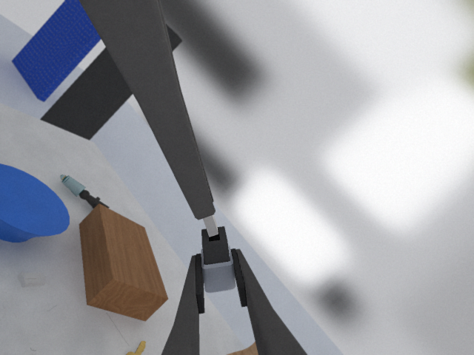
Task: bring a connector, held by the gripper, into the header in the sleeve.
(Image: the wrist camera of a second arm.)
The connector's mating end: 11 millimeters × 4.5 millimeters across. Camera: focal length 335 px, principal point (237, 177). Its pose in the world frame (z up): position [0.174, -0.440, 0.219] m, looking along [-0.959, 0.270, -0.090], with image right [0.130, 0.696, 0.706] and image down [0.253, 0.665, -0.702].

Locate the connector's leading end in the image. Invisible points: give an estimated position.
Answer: (213, 231)
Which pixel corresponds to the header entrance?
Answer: (213, 235)
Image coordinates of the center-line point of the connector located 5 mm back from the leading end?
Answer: (210, 221)
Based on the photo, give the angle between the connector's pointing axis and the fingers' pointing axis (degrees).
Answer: 2°
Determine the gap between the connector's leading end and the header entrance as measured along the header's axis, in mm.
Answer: 0.6 mm
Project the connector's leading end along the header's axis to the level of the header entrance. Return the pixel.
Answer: (213, 232)
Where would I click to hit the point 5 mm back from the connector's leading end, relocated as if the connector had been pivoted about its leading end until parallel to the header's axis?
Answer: (212, 221)
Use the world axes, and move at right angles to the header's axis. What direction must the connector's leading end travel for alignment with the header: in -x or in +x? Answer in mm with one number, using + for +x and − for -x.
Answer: 3.6
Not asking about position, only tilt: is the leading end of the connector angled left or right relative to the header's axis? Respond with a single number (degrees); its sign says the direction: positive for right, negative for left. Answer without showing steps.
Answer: 11
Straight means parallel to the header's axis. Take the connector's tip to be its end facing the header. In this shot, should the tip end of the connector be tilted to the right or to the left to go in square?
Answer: It should be tilted to the left.
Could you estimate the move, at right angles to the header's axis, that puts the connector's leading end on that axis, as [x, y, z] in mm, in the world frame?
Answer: [3.6, 0.0, 0.0]
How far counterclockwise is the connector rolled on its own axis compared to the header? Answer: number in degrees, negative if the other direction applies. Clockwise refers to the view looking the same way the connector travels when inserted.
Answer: 0
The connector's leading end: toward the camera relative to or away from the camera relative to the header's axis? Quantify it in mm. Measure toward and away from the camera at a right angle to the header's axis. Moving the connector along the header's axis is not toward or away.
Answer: Away, 3.6 mm
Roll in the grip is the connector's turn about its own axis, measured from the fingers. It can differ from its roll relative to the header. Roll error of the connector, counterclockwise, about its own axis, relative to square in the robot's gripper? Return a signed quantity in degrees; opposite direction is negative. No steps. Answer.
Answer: 0
